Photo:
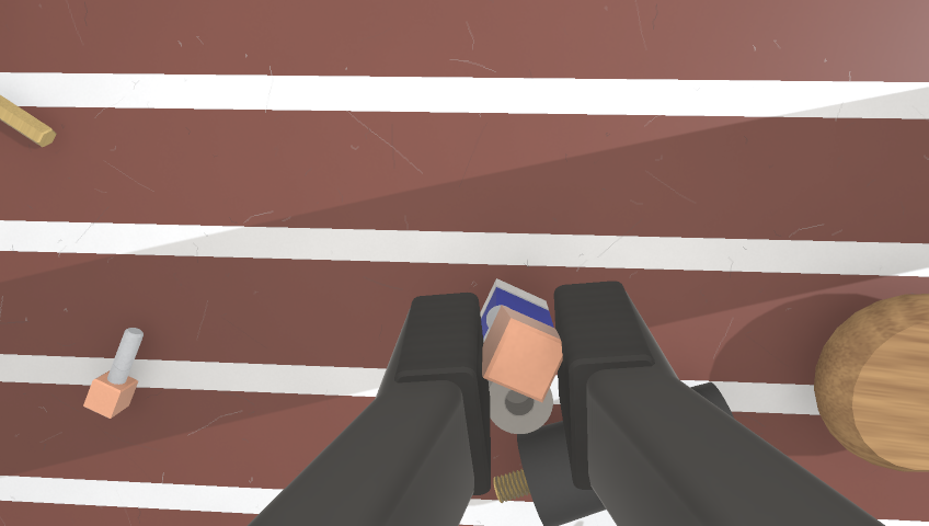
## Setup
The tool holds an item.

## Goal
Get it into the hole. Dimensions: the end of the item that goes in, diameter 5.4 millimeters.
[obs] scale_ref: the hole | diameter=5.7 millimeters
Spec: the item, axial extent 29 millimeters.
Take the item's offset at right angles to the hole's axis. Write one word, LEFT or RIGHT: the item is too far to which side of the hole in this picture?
LEFT

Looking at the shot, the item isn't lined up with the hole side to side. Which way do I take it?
Right

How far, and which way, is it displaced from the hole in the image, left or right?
0.7 mm left

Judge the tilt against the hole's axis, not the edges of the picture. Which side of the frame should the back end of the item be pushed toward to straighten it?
Left

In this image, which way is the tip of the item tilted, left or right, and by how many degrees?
Left, 5 degrees

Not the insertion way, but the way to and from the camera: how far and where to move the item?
17.4 mm farther from the camera

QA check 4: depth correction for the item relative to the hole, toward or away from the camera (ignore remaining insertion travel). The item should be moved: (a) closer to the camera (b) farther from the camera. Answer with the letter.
b
